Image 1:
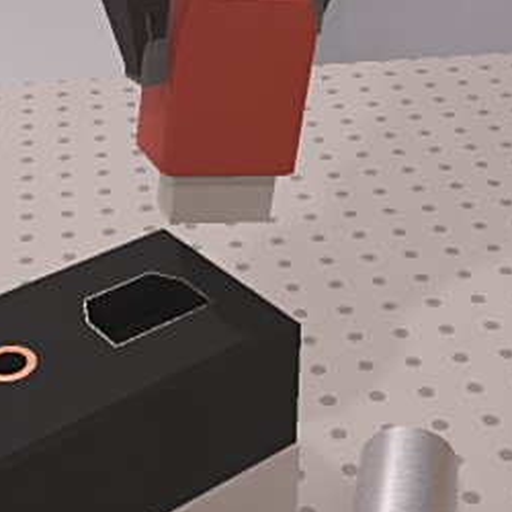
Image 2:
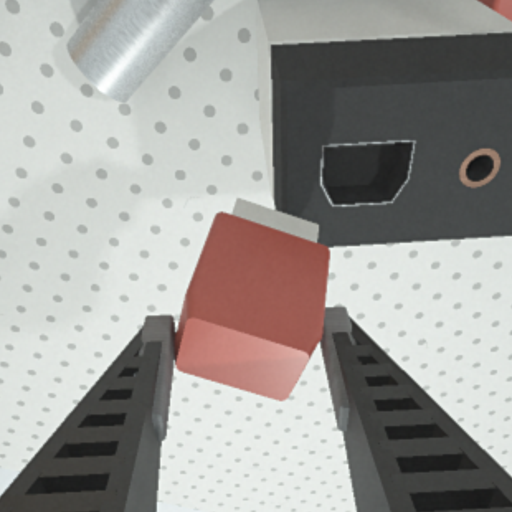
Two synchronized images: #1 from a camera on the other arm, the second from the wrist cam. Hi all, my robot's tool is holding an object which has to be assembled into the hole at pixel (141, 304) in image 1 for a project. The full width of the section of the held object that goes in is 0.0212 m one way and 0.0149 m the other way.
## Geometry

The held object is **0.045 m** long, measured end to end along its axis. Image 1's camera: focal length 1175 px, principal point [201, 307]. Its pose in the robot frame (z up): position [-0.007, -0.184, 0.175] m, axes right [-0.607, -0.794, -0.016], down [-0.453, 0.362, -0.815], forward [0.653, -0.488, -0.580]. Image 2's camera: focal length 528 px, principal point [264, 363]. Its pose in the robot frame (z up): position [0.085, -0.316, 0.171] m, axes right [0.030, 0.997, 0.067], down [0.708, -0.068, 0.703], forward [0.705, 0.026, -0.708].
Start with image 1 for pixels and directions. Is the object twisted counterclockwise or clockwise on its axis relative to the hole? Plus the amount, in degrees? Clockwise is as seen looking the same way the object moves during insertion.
clockwise, 18.0 degrees
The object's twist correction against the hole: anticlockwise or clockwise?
The twist correction is anticlockwise.
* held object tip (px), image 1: [207, 209]
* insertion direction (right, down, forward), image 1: [0.02, 0.81, 0.58]
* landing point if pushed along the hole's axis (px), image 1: [207, 236]
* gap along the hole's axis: 6.6 mm
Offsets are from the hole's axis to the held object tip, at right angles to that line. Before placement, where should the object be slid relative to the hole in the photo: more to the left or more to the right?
It should be slid more to the left.
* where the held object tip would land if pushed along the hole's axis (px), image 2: [268, 221]
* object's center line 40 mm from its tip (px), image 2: [243, 346]
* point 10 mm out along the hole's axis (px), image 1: [138, 260]
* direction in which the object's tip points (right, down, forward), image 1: [-0.12, 0.89, 0.43]
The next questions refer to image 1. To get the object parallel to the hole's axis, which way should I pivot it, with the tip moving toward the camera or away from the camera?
away
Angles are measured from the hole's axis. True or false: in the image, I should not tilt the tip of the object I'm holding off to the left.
True
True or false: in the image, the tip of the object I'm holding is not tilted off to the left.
False
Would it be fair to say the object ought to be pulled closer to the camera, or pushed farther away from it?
pulled
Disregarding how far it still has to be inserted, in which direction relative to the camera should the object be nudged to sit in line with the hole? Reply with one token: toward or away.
toward
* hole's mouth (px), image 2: [365, 175]
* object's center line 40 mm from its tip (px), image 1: [234, 12]
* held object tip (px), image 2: [270, 234]
